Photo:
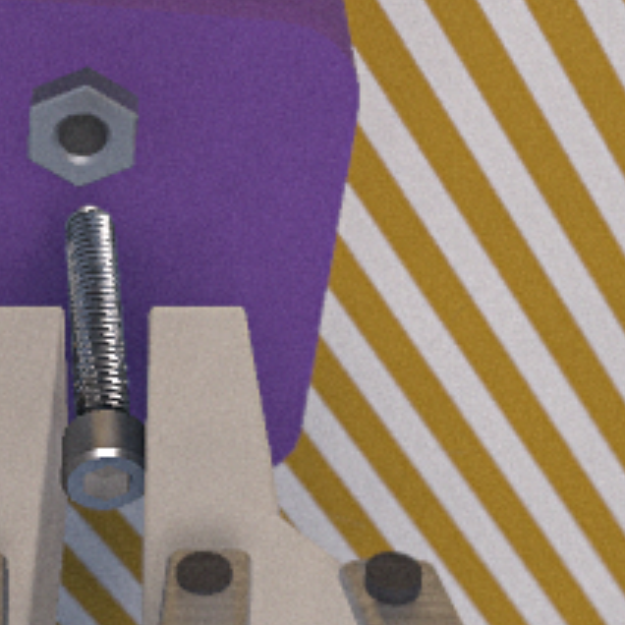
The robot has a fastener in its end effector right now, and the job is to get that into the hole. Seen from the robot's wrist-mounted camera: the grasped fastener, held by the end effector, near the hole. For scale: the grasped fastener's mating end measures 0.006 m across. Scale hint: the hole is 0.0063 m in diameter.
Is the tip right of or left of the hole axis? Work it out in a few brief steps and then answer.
Tip at (89, 223), hole at (82, 138)
Gap along the axis ≈ 14.3 mm
Pushed straight in, it lands at (94, 156)
Its miss has a component of 13.9 px right
Scale that way ≈ 7.9 px/mm
Offset = 13.9 / 7.9 = 1.8 mm
=> right

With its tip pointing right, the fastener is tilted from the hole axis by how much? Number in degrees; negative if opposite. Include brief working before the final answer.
Tip at (89, 223)
30 mm back along its center line: (102, 413)
If it were straight, that would be at (77, 394)
The difference has a component of 26.7 px right
At about 9.55 px/mm, that's 26.7 / 9.55 = 2.8 mm
Its rear end leans asin(2.8 / 30) = 5° that way, so its tip points left
=> -5

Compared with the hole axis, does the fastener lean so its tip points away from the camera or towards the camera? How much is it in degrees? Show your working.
If it were straight, the fastener would be seen about 36° from end-on
It's seen about 42° from end-on
Its rear end leans 42 - 36 = 6° away from the camera, so its tip points towards the camera
=> 6 degrees towards

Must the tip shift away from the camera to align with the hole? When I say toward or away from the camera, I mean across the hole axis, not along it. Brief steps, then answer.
Tip at (89, 223), hole at (82, 138)
Gap along the axis ≈ 14.3 mm
Pushed straight in, it lands at (94, 156)
Its miss has a component of 17.1 px away from the camera
Scale that way ≈ 6.58 px/mm
Offset = 17.1 / 6.58 = 2.6 mm
=> no

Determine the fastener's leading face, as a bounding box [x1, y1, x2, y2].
[65, 205, 114, 241]

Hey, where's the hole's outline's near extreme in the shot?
(83, 117)

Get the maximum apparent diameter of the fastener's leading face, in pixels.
49

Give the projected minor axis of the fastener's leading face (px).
36

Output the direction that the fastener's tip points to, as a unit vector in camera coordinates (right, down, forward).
[-0.09, -0.59, 0.80]
